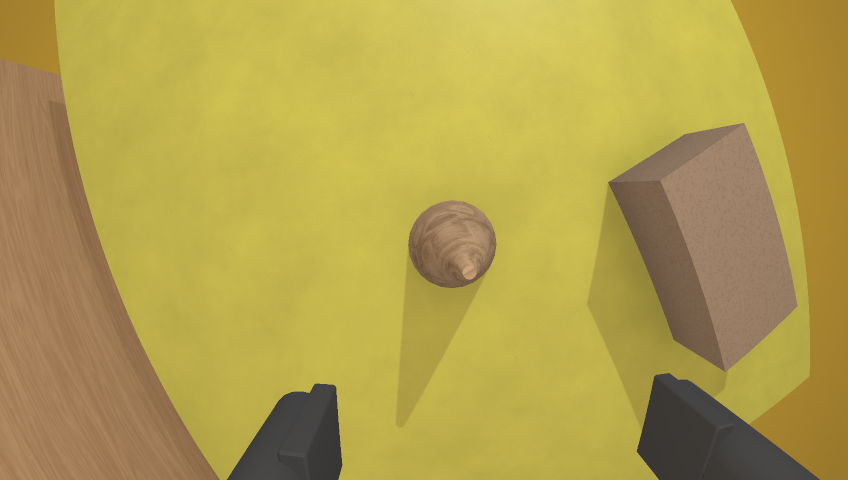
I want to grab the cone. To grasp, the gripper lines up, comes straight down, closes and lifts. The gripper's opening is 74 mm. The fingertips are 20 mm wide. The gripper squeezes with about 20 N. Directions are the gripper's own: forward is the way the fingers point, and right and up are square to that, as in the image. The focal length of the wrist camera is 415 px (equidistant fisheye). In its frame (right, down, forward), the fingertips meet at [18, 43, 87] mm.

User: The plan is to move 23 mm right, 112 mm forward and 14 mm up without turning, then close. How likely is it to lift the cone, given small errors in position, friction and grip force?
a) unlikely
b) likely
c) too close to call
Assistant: b
